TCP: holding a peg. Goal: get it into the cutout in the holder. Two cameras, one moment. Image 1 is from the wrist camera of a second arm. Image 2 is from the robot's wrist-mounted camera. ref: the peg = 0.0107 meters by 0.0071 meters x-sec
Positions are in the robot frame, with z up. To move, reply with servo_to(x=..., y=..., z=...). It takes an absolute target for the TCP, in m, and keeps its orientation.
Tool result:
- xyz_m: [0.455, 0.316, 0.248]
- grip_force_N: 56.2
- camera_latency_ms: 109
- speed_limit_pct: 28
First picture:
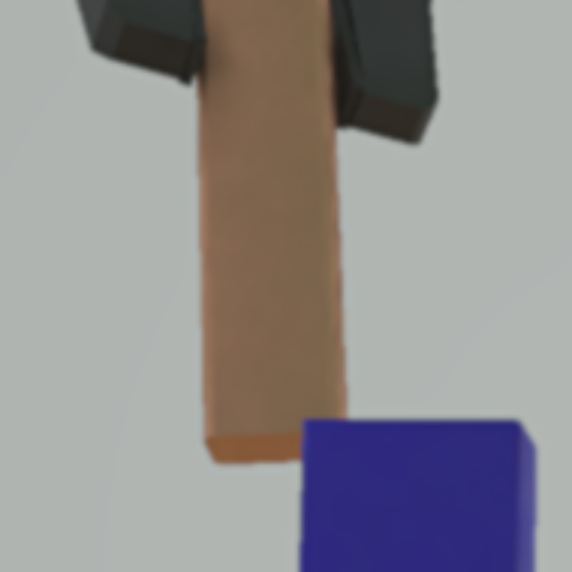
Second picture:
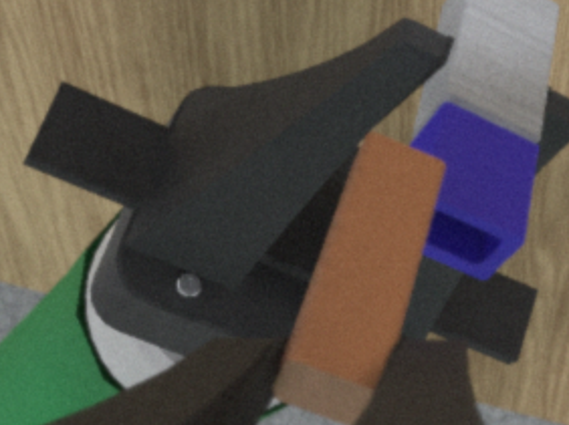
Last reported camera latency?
109 ms
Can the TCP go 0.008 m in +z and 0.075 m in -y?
servo_to(x=0.455, y=0.241, z=0.256)
